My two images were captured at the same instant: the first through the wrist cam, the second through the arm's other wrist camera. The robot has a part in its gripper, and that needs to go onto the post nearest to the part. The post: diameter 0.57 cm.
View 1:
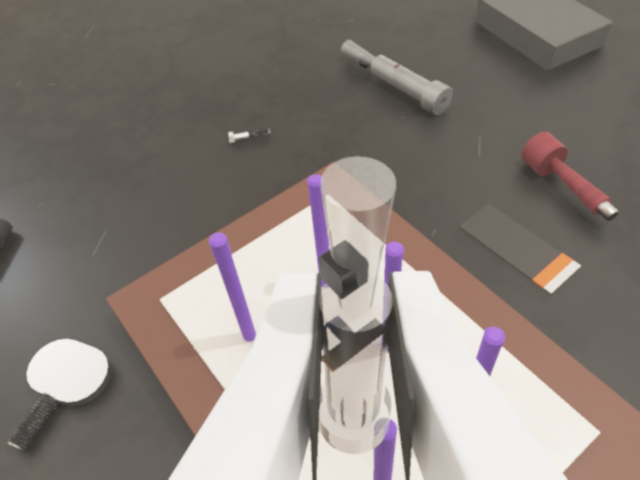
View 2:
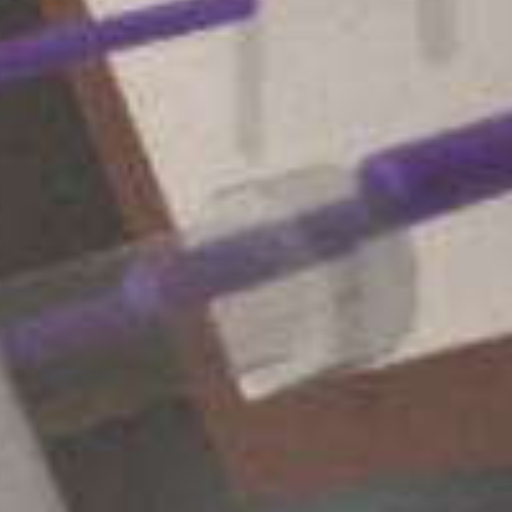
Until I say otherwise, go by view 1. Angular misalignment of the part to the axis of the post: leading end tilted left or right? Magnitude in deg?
1.7 degrees left
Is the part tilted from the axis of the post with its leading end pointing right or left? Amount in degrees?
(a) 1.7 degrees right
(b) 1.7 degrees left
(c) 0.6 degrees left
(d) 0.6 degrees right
b
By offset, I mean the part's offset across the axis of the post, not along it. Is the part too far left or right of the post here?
left
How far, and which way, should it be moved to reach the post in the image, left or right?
7.9 mm right
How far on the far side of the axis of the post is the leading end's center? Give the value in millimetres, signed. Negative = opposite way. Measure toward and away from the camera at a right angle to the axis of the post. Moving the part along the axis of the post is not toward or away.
+1.8
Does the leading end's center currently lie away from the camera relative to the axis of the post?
Yes
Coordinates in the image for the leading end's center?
[353, 418]
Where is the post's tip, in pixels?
[385, 427]
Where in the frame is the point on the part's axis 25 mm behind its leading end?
[354, 373]
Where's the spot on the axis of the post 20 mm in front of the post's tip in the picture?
[387, 393]
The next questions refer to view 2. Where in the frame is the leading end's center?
[341, 262]
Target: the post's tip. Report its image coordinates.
[373, 188]
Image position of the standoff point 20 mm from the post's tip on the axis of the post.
[176, 251]
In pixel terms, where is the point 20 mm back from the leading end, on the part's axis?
[151, 320]
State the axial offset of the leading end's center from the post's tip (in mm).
0.3
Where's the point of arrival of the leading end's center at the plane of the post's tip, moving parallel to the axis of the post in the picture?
[344, 261]
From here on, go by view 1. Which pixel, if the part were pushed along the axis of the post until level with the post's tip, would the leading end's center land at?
[353, 418]
